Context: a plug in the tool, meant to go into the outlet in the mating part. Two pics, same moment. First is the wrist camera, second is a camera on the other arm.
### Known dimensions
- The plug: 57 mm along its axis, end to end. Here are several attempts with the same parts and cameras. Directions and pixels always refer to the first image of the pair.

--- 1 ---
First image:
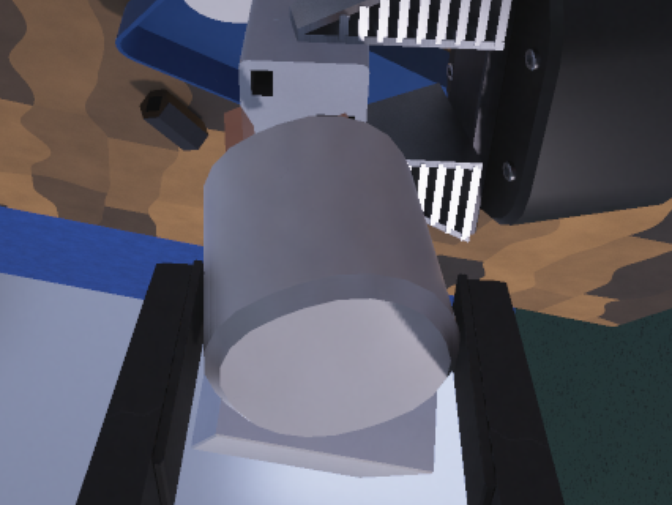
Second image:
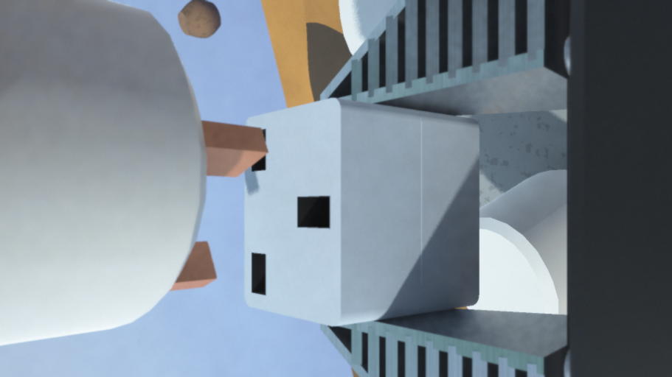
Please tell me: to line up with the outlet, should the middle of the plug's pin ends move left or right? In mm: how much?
Right, 0.4 mm
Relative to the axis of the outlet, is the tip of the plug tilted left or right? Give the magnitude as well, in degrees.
Left, 9.0 degrees
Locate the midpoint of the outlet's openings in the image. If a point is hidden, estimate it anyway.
(303, 122)

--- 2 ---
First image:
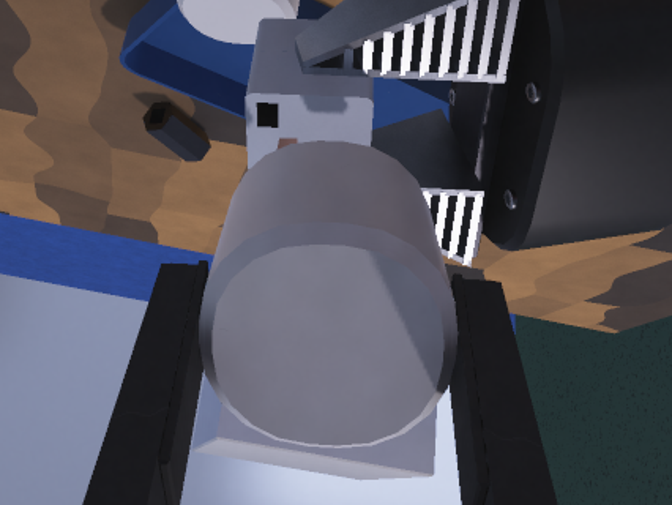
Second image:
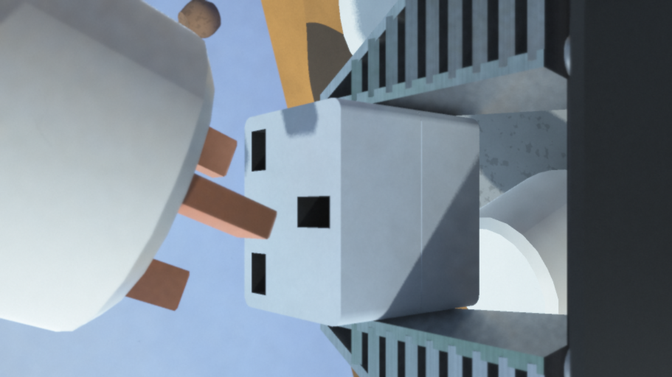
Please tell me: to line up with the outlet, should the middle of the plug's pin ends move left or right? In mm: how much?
Left, 5.4 mm
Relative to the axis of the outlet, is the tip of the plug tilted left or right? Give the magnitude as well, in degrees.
Left, 0.1 degrees
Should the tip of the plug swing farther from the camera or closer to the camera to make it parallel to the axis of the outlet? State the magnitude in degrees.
Closer, 21.5 degrees
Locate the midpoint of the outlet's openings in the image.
(308, 152)

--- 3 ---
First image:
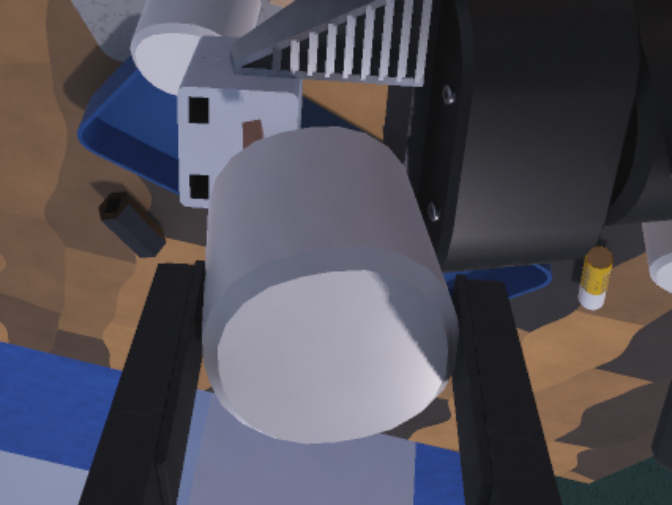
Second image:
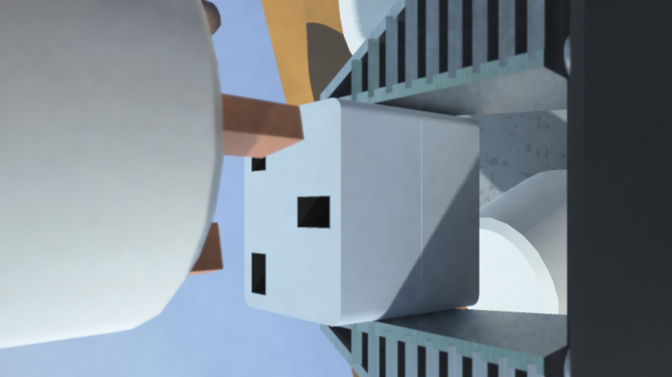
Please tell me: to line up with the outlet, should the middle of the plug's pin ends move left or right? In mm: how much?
Left, 16.4 mm
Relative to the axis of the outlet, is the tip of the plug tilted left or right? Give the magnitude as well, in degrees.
Left, 7.1 degrees
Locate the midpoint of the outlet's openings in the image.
(236, 152)

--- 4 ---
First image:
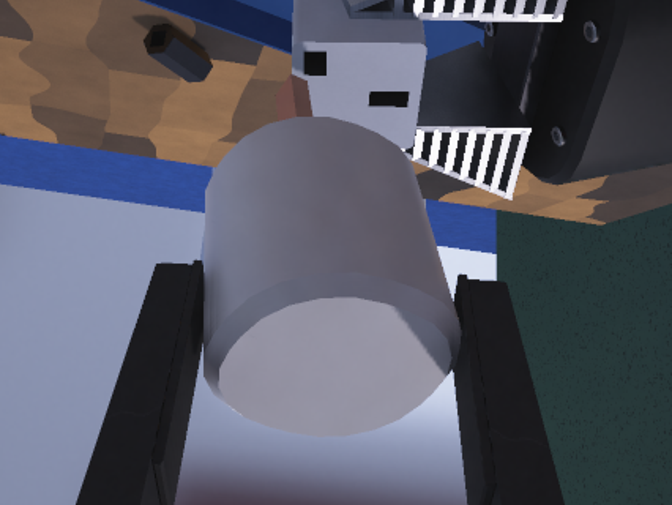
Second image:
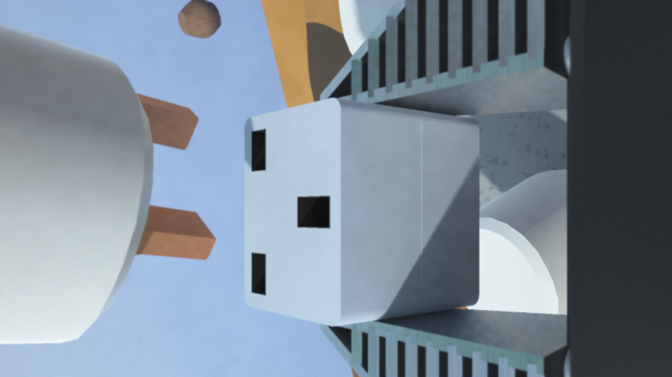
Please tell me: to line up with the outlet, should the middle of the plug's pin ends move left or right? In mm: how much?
Right, 12.0 mm
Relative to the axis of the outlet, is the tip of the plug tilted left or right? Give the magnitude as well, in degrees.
Left, 6.2 degrees
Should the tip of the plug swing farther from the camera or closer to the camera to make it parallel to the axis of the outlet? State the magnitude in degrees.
Closer, 7.5 degrees
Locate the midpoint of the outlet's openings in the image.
(356, 98)

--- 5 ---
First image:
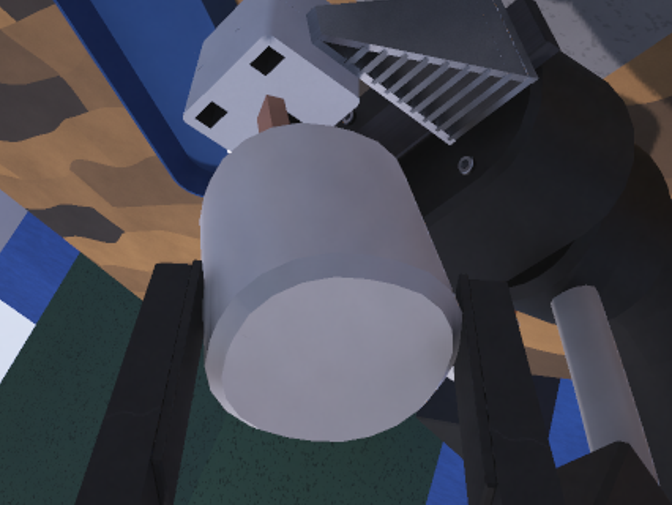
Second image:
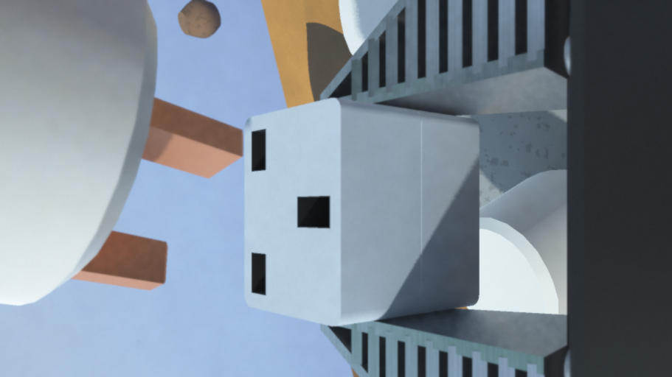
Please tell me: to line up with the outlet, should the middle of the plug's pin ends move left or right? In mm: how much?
Left, 6.9 mm
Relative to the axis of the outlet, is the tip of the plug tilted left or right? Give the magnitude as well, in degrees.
Left, 9.9 degrees
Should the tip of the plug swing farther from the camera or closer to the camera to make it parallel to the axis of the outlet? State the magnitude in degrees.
Closer, 9.2 degrees
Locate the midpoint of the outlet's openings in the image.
(269, 110)
